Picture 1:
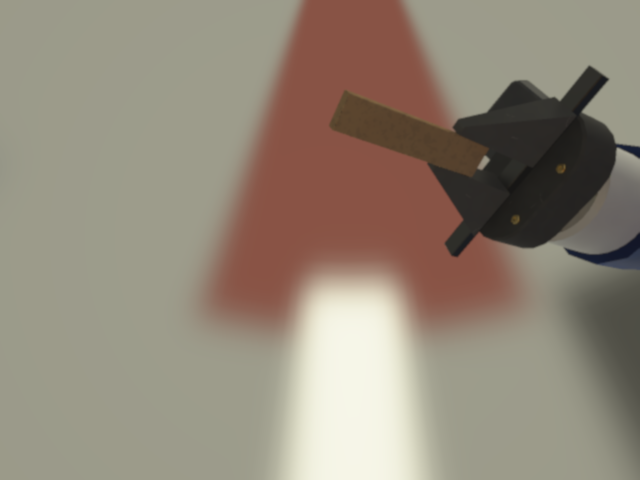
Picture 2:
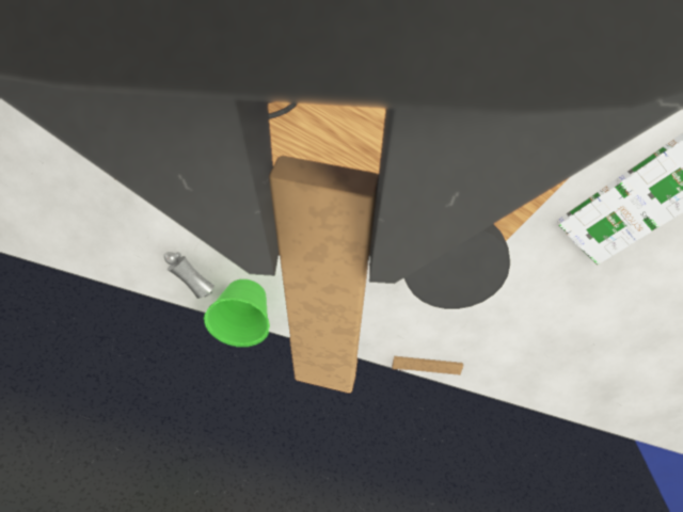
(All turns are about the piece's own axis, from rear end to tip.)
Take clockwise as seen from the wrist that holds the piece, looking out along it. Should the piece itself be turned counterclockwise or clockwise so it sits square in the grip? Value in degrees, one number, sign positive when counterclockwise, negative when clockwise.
+10
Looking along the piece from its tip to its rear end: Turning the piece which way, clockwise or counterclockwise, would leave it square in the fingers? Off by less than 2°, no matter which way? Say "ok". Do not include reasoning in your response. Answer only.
Clockwise
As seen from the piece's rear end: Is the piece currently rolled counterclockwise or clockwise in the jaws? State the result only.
Clockwise
